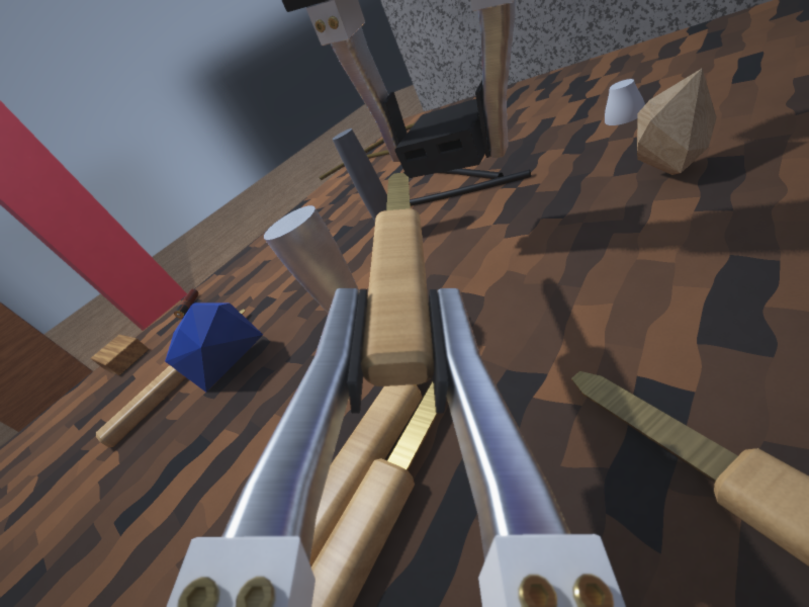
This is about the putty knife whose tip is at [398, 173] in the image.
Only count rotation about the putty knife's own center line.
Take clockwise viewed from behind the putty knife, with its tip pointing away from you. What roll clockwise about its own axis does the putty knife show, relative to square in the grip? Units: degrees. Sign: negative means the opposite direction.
-5.6
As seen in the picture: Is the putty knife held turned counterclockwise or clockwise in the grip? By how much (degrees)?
counterclockwise, 5.6°
